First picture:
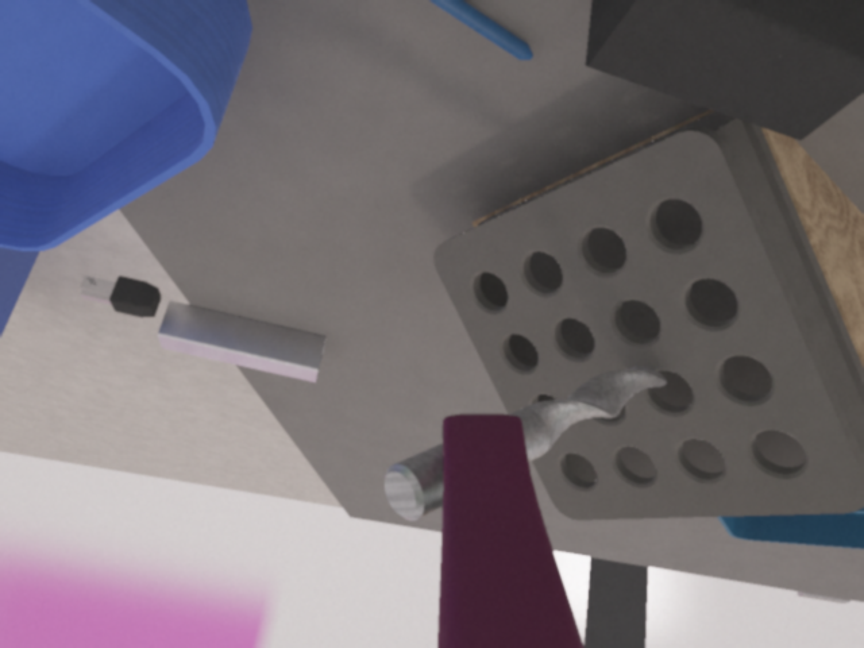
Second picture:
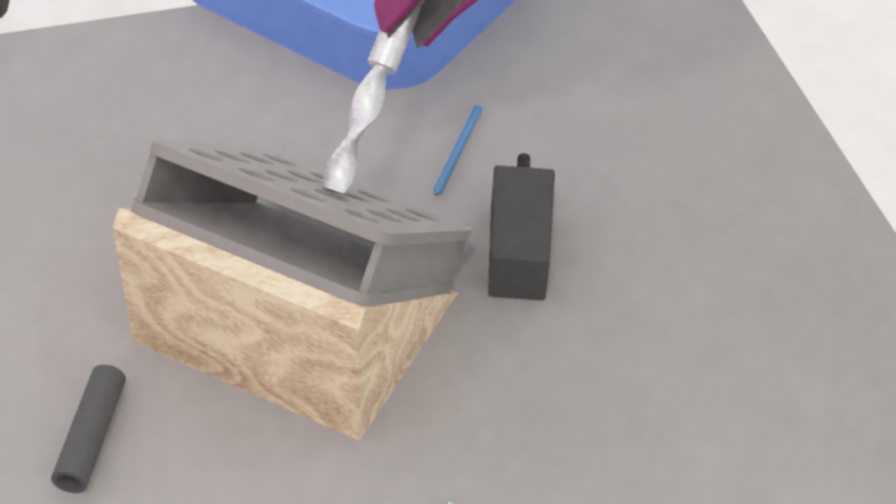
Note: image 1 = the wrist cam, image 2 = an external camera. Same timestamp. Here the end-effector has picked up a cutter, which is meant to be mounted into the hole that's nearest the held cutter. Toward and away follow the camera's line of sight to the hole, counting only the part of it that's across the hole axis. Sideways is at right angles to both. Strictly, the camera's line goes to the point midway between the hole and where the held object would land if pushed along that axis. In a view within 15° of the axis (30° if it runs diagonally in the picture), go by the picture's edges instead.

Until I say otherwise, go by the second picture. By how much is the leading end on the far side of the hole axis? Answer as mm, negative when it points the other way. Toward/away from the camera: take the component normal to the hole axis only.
7.1

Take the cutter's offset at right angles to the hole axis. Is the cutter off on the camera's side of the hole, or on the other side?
the other side

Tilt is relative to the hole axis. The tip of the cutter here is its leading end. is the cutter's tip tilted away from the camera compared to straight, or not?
no

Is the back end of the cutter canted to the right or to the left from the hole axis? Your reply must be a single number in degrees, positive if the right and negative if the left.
3

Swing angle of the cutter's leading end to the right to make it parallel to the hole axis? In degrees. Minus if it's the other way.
3

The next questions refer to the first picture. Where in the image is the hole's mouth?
(668, 393)

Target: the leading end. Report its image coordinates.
(647, 376)

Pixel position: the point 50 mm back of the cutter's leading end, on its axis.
(533, 430)

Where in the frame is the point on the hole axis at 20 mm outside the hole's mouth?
(636, 429)

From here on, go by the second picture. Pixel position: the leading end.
(332, 190)

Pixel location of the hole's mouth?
(332, 195)

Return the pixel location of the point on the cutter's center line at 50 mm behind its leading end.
(380, 69)

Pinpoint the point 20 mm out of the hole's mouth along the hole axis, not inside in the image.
(349, 145)

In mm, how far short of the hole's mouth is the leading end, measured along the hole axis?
1.0 mm

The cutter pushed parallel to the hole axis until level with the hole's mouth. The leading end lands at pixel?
(331, 193)

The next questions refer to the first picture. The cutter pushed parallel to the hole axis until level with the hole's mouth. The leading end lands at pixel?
(649, 374)

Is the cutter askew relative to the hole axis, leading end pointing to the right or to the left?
Right

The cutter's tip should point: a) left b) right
a
